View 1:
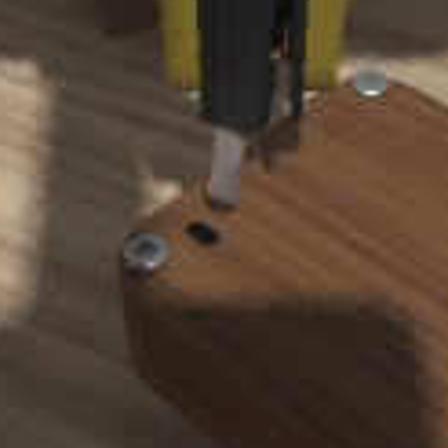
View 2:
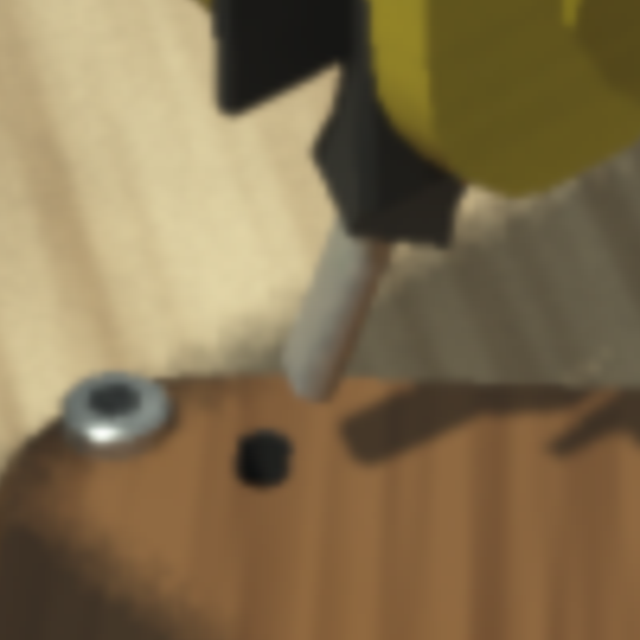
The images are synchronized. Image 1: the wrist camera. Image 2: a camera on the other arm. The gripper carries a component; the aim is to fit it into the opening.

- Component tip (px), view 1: (223, 195)
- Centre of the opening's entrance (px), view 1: (202, 233)
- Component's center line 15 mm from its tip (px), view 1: (241, 80)
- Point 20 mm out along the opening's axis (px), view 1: (196, 109)
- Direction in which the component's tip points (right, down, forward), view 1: [-0.15, 0.85, 0.50]
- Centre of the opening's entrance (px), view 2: (263, 458)
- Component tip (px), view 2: (307, 377)
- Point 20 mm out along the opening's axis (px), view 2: (266, 99)
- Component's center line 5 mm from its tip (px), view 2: (342, 289)
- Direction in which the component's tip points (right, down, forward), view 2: [-0.25, 0.73, 0.64]
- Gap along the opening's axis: 6.1 mm
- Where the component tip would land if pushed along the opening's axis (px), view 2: (305, 482)
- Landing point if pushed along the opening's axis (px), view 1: (224, 231)

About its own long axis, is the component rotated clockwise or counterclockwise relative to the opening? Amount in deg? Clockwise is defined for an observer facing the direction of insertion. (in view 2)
Can't tell exactly from this view: somewhere between 5° counterclockwise and 34° counterclockwise. A closer look or another angle would help.

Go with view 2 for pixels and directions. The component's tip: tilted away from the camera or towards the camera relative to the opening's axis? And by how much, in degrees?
3° towards

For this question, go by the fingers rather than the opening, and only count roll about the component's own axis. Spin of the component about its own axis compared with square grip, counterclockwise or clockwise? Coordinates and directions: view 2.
Clockwise

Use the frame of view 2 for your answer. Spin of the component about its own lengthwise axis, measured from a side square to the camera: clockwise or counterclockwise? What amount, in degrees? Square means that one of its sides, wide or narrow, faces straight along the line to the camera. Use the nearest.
Hard to tell from this view: somewhere between 23° counterclockwise and 52° counterclockwise. I'd look again from closer, or from another side.

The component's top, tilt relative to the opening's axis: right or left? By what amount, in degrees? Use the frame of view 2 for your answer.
17° right

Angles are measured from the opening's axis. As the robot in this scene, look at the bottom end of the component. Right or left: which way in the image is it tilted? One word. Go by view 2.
left

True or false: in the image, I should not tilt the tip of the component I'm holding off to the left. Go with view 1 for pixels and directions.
True
